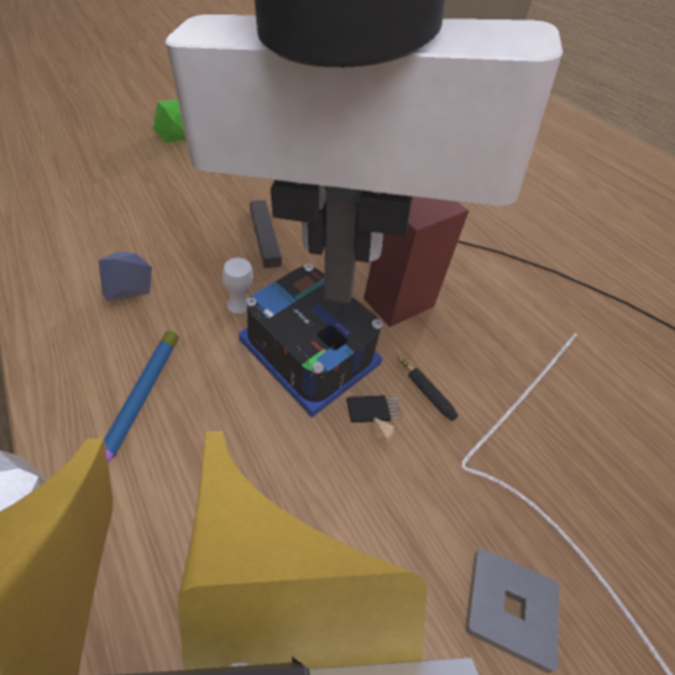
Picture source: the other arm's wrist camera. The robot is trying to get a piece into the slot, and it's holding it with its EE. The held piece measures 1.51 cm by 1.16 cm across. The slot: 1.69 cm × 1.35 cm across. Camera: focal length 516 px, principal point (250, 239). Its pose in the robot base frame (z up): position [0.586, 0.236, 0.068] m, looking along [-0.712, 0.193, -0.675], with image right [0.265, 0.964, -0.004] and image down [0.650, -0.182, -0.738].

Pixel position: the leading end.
(338, 293)
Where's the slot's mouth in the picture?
(332, 337)
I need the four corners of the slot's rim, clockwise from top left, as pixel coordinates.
(315, 334), (330, 323), (350, 341), (334, 352)
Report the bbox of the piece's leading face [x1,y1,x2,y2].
[323, 282, 354, 303]
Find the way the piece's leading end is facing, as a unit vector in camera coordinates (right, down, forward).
[0.09, 0.69, 0.72]
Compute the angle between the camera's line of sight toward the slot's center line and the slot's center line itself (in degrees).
38°
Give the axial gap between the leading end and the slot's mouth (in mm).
43.6 mm
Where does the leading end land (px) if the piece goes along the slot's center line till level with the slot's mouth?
(330, 340)
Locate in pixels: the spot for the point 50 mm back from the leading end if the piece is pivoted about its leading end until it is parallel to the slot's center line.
(349, 225)
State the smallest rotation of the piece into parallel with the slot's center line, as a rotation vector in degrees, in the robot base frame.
[-6, -2, 0]
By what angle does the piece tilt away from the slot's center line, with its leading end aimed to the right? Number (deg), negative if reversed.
+4
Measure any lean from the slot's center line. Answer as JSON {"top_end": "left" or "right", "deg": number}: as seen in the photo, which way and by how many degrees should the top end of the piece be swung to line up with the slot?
{"top_end": "right", "deg": 4}
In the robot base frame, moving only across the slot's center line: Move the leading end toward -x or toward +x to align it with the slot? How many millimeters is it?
-x, 1.6 mm
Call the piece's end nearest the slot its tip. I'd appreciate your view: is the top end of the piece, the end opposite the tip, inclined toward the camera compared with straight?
Yes
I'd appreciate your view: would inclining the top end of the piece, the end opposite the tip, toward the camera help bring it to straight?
No
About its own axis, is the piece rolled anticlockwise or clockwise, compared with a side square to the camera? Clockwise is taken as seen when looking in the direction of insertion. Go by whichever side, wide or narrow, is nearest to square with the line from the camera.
clockwise
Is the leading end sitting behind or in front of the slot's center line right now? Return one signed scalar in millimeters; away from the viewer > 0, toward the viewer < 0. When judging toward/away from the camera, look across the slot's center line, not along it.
-2.2
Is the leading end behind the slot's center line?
no
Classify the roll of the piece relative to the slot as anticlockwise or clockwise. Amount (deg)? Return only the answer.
anticlockwise, 33°
